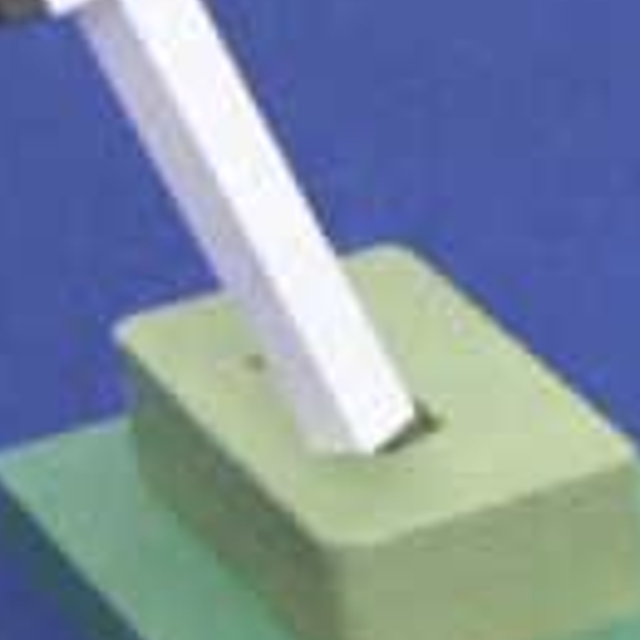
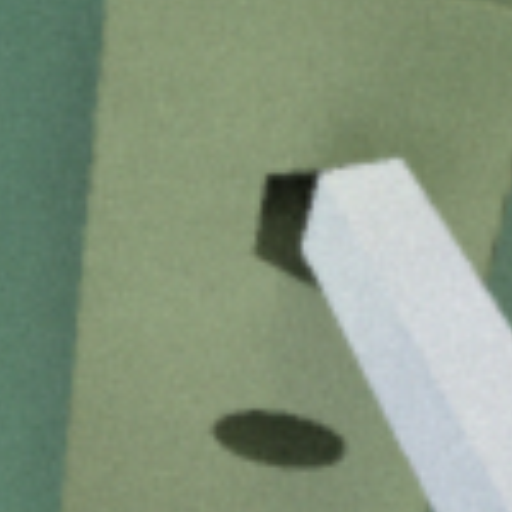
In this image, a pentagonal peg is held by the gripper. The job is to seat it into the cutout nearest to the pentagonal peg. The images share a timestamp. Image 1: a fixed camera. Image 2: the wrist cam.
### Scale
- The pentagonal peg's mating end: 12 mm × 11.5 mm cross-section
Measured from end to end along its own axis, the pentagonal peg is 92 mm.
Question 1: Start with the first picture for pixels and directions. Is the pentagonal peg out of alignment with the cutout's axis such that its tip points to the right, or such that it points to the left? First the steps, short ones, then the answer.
Tip at x=366, y=428
50 mm back along its center line: x=167, y=57
If it were straight, that would be at x=301, y=4
The difference has a component of 140.1 px to the left
At about 9.7 px/mm, that's 140.1 / 9.7 = 14.4 mm
Its rear end leans asin(14.4 / 50) = 17° that way, so its tip points to the right
Answer: Right
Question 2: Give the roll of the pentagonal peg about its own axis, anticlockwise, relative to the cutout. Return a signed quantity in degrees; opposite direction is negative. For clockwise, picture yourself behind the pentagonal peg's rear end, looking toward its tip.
-3
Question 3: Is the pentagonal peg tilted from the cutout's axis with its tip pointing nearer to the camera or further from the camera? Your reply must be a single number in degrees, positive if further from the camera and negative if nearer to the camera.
5
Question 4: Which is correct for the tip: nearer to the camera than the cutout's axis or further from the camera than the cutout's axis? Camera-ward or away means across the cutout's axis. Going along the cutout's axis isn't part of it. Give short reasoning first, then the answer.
The first picture: tip at x=366, y=428, cutout at x=386, y=426
The second picture: tip at x=361, y=213, cutout at x=318, y=227
Let g be the gap along the axis, d the offset away from the first picture's camera, and s the offset to the right in the first picture
s ≈ -2.2 mm
In the first picture it looks 0.0 mm out along the axis: 0.89 g + 0.45 d = 0.0
In the second picture it looks -1.8 mm out along the axis: 0.42 g + 0.83 d - 0.37 s = -1.8
Solving: g = 2.1 mm, d = -4.2 mm
Answer: Nearer
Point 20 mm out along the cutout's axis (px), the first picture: x=361, y=263
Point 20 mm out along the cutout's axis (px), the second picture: x=308, y=330
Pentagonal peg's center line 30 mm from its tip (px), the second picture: x=465, y=393
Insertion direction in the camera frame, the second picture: [-0.01, -0.63, 0.78]
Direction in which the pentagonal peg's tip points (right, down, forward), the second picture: [-0.30, -0.66, 0.69]
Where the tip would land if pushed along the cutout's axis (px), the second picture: x=362, y=203
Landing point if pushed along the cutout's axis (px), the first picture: x=368, y=445
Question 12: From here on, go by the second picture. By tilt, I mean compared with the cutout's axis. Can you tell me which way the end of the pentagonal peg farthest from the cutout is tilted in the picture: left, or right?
Right
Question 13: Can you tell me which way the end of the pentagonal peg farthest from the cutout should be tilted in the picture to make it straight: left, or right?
Left
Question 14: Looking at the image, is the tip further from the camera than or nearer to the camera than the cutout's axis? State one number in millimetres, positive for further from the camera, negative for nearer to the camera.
-2.8
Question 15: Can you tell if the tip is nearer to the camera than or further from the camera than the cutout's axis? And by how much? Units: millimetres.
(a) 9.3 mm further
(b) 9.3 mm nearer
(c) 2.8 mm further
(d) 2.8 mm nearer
d
